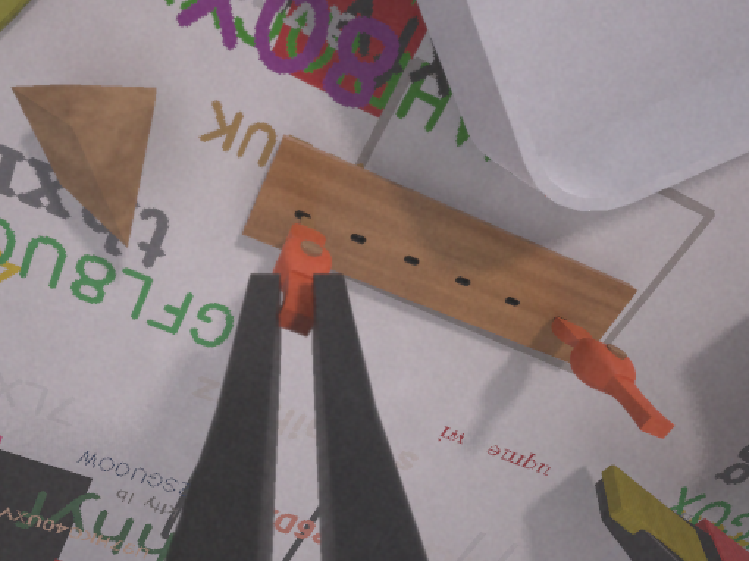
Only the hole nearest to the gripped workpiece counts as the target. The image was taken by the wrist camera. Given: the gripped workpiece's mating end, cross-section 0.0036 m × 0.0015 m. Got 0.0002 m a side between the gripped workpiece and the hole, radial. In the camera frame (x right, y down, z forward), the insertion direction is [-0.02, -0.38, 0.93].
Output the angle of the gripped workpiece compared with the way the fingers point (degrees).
4°
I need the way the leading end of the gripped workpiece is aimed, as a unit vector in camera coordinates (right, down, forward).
[0.07, -0.39, 0.92]
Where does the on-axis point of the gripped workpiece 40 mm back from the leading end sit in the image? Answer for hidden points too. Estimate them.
[297, 307]
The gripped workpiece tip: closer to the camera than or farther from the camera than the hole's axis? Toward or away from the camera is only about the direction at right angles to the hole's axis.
Farther
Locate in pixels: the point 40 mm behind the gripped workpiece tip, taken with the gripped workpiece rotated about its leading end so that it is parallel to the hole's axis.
[316, 304]
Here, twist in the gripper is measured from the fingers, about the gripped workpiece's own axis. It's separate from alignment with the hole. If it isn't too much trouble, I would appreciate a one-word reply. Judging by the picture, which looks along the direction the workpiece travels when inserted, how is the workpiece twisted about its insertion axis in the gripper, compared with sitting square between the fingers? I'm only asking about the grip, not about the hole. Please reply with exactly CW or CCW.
CW
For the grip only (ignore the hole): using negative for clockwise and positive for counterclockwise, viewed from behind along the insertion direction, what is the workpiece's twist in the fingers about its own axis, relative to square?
-21°
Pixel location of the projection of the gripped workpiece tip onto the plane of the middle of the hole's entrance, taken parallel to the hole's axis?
[307, 220]
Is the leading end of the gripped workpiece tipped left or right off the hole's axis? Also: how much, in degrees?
Right, 5°
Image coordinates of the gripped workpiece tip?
[307, 220]
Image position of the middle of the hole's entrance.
[302, 216]
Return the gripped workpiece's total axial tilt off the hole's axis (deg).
5°
